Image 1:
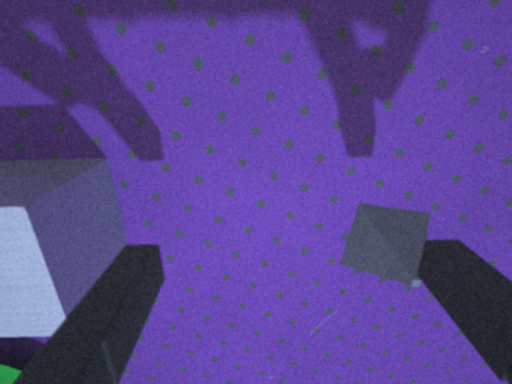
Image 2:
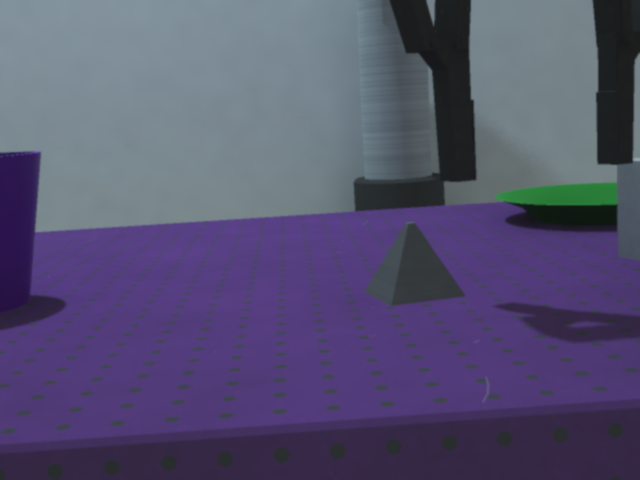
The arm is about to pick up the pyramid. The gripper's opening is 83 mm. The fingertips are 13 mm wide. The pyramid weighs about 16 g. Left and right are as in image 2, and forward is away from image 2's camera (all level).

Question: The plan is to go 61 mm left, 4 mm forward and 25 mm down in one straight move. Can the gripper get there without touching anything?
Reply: Yes.
